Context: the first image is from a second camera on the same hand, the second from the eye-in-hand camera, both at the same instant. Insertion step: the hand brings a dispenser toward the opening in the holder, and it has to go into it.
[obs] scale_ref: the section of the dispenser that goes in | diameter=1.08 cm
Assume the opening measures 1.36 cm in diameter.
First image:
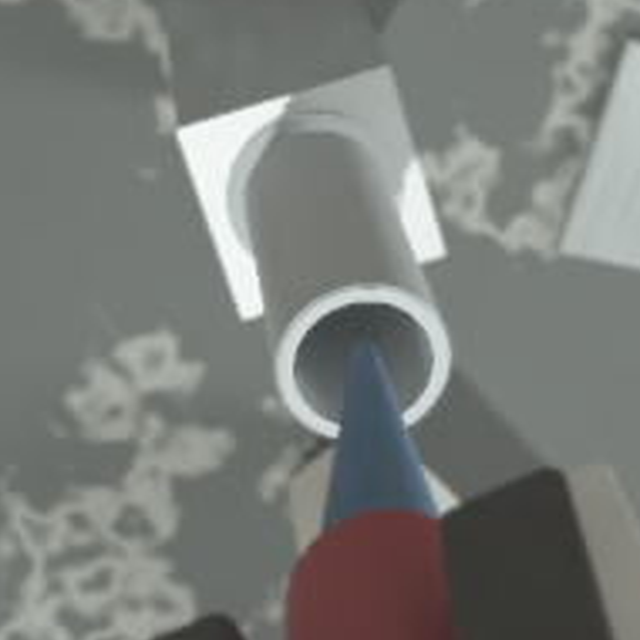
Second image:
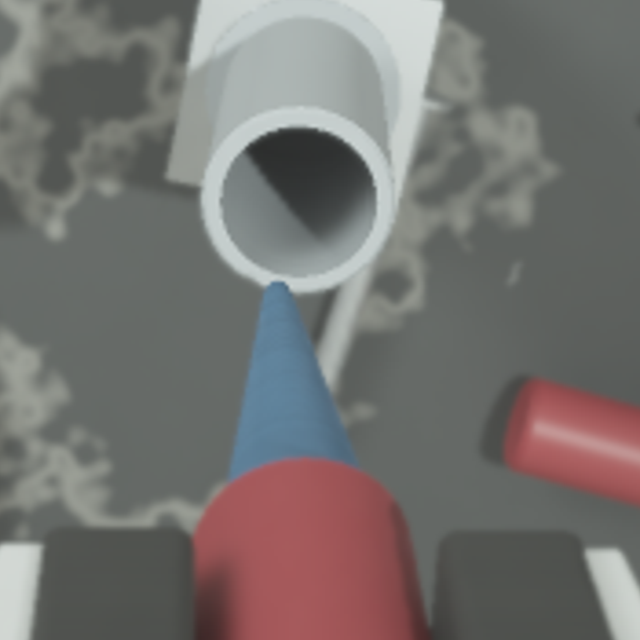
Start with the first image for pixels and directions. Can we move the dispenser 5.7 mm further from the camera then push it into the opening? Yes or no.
No. Swing the dispenser's rear end 4 degrees to the right and 4 degrees further from the camera, pivoting on its tip. Then make that move, and push it straight in.
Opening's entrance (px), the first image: (364,365)
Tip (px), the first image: (364,350)
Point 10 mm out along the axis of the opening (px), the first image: (378,416)
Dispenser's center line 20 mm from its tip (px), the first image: (374,452)
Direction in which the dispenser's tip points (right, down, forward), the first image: [-0.11, -0.32, 0.94]
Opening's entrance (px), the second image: (299,202)
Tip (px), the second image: (277,292)
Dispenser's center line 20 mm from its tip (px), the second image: (287,401)
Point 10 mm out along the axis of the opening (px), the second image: (297,236)
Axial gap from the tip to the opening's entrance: 7.9 mm
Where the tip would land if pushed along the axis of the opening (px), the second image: (279,263)
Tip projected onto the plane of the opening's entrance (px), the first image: (353,312)
